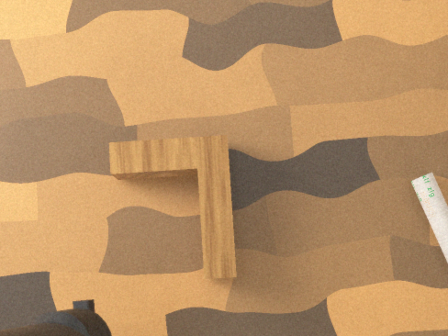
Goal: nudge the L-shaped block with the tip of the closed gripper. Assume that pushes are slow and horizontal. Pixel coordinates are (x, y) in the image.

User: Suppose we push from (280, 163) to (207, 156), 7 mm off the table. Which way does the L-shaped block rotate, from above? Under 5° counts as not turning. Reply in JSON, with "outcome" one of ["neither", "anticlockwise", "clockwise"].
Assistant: {"outcome": "anticlockwise"}
